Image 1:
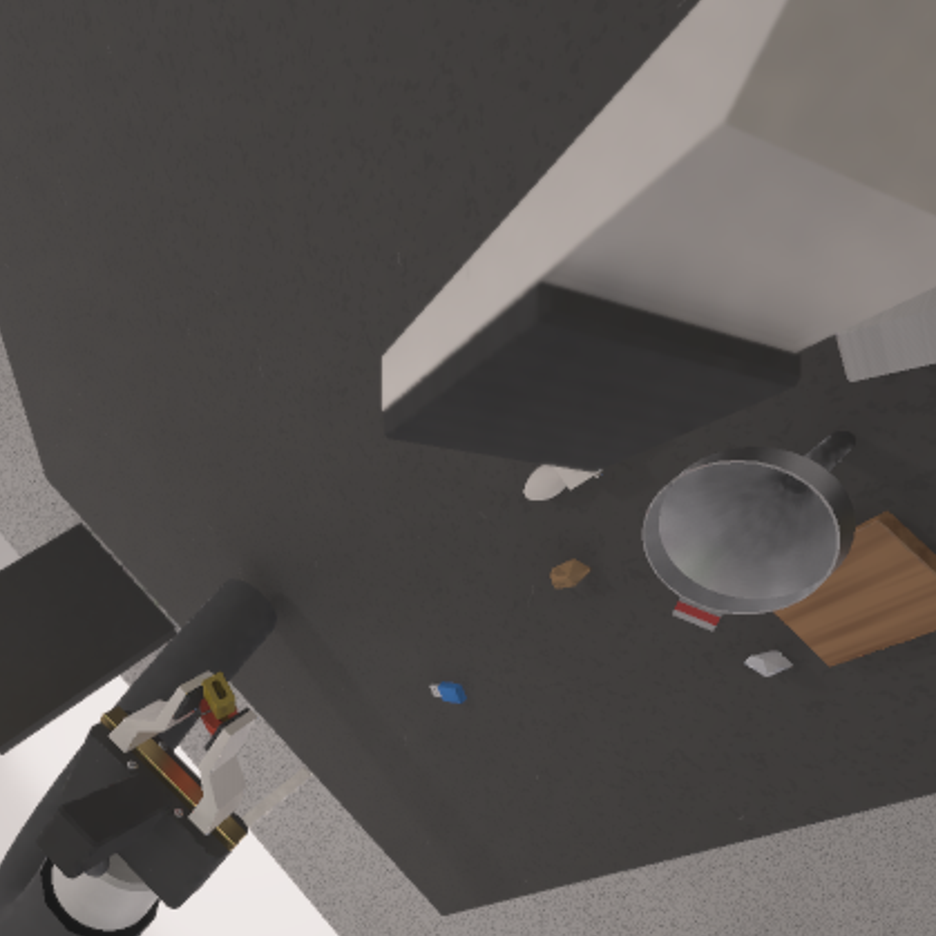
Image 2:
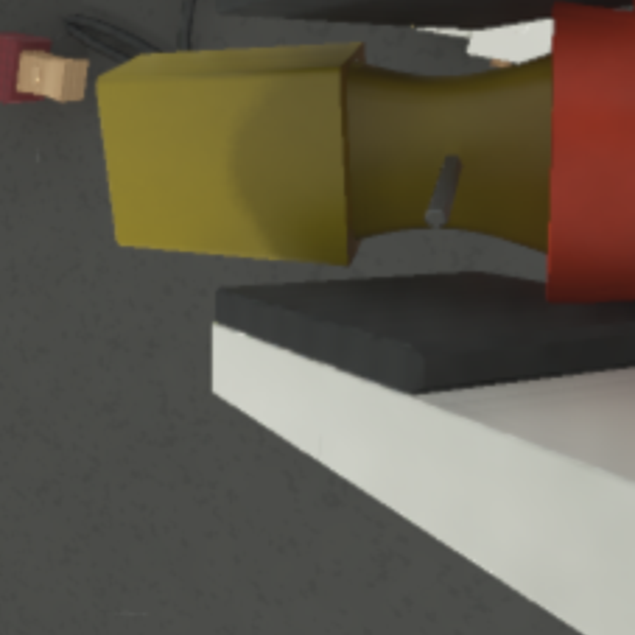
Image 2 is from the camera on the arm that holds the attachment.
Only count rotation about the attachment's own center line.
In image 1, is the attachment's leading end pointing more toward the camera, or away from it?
Toward

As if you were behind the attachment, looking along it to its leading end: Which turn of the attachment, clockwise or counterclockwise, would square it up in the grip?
Clockwise

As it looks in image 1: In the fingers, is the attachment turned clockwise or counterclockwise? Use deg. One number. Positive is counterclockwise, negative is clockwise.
-18
